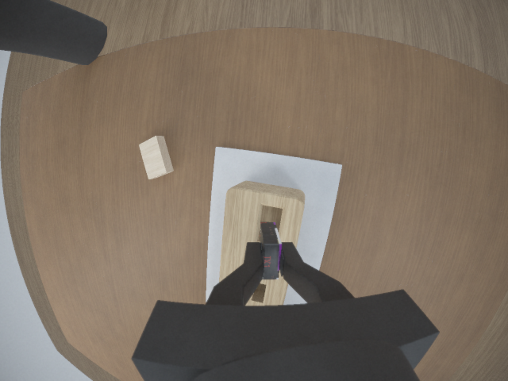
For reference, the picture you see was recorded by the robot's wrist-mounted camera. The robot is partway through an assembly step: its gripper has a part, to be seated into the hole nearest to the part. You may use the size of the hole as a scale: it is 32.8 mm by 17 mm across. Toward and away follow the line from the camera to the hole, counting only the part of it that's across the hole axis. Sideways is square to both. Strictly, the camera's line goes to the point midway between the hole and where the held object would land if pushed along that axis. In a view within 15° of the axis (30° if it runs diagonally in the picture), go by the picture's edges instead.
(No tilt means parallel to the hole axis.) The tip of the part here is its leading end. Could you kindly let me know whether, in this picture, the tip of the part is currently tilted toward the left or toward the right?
The tip is tilted toward the left.

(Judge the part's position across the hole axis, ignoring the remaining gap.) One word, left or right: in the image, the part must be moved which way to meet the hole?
left

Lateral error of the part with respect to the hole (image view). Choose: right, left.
Right

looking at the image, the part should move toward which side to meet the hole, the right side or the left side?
the left side

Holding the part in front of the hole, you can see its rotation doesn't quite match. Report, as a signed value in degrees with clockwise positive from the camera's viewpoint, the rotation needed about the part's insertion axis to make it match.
+6 degrees
